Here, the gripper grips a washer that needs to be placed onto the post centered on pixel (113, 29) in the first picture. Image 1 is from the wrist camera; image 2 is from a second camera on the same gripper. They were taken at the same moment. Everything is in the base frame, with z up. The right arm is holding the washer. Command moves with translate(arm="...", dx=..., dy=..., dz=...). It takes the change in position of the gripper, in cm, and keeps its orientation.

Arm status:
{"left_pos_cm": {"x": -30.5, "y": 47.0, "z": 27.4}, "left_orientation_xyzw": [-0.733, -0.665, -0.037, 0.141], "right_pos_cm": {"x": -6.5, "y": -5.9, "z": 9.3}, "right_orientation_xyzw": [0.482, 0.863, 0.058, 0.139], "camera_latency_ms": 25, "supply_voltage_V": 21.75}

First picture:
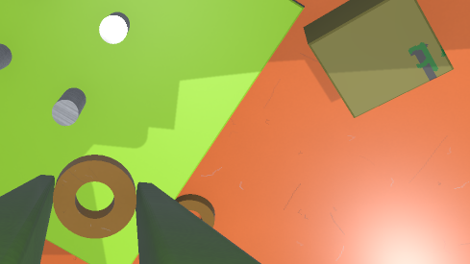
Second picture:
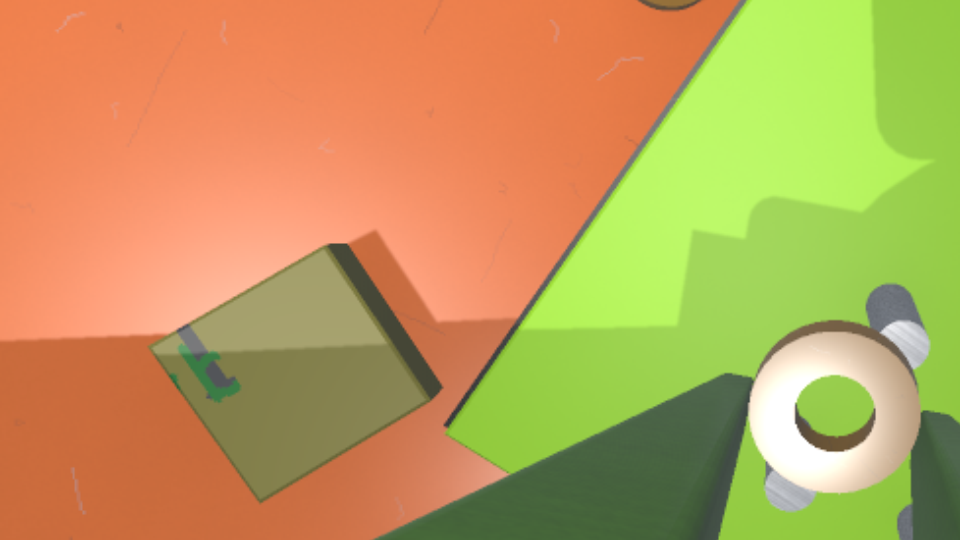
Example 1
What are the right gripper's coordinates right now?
{"x": -6.5, "y": -5.9, "z": 9.3}
